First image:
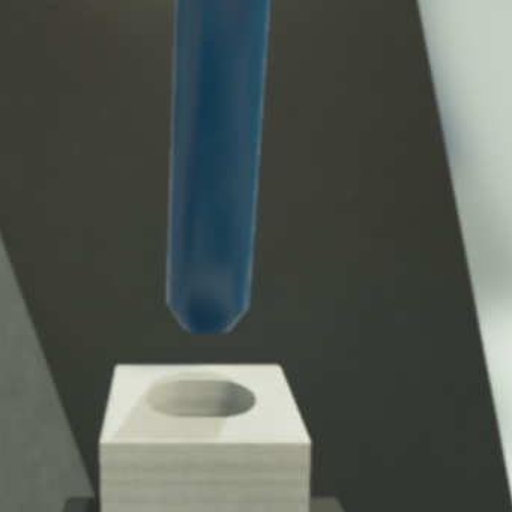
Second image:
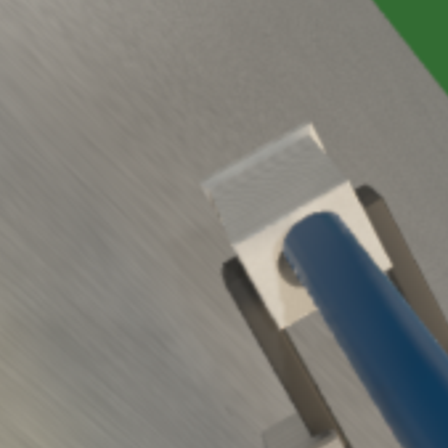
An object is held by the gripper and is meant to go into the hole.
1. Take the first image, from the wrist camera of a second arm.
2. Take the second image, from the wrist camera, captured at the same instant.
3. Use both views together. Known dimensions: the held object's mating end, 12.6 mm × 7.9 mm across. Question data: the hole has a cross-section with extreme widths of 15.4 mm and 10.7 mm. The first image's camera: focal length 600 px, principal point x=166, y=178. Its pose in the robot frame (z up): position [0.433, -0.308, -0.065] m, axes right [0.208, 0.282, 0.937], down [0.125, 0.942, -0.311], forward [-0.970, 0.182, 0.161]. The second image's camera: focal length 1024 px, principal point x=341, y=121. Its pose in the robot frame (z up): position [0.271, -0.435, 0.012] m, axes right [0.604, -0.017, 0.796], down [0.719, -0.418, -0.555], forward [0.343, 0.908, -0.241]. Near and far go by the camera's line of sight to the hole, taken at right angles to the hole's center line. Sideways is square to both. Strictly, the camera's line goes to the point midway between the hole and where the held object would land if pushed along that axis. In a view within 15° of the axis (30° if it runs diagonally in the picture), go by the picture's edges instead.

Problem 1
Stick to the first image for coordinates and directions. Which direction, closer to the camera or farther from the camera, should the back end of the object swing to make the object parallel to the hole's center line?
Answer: farther
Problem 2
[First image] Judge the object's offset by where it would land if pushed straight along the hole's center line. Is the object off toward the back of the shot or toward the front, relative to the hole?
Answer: Toward the back
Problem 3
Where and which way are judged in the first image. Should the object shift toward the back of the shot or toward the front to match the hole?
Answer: Toward the front
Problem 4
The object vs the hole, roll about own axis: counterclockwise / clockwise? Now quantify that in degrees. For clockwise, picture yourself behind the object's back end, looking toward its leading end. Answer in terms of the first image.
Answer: 4° counterclockwise
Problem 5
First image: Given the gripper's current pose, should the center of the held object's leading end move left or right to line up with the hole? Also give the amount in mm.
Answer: 0.8 mm left
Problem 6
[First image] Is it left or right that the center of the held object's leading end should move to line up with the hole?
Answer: left
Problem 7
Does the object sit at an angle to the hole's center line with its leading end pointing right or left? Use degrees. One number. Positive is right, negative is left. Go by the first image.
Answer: -2
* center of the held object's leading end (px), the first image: x=206, y=325
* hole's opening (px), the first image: x=200, y=397
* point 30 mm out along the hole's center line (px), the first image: x=201, y=185
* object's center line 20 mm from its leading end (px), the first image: x=212, y=200
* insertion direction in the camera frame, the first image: [0.00, 0.99, 0.13]
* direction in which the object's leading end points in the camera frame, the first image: [-0.03, 0.97, 0.25]
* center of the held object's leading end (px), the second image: x=307, y=228
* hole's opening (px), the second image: x=314, y=256
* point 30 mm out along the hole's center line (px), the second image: x=352, y=321
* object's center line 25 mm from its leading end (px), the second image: x=350, y=291
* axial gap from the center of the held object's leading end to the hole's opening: 6.9 mm
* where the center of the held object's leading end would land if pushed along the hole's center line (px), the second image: x=299, y=215
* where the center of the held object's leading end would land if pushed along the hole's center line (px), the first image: x=206, y=368
